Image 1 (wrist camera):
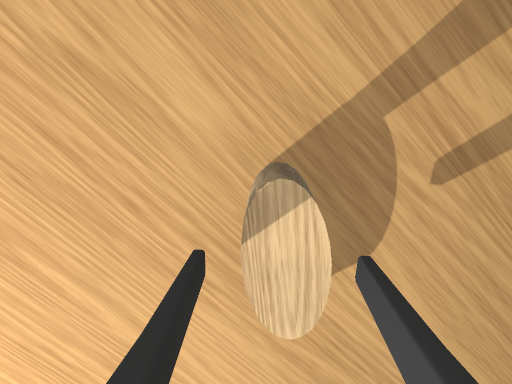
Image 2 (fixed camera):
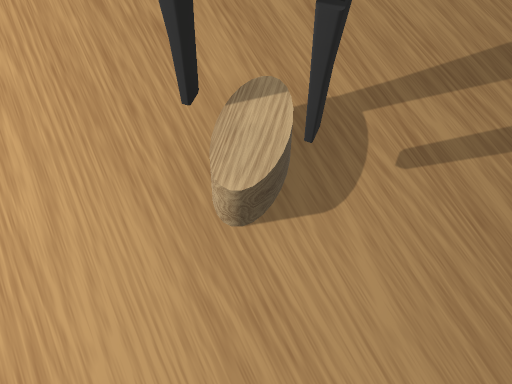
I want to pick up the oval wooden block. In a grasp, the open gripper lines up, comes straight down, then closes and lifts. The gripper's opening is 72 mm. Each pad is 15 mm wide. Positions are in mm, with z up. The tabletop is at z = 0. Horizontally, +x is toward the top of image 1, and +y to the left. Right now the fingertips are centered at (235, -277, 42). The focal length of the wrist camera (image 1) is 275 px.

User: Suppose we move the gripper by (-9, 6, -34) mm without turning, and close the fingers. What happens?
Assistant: It's held firmly, and lifts cleanly.
